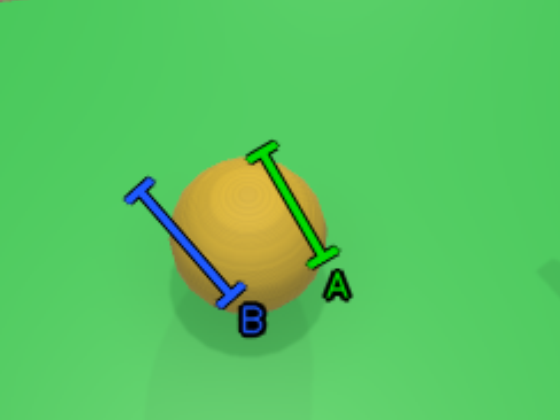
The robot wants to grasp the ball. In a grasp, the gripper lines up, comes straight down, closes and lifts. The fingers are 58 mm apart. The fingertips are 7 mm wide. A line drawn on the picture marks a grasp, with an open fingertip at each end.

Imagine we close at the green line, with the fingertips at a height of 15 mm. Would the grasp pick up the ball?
No.
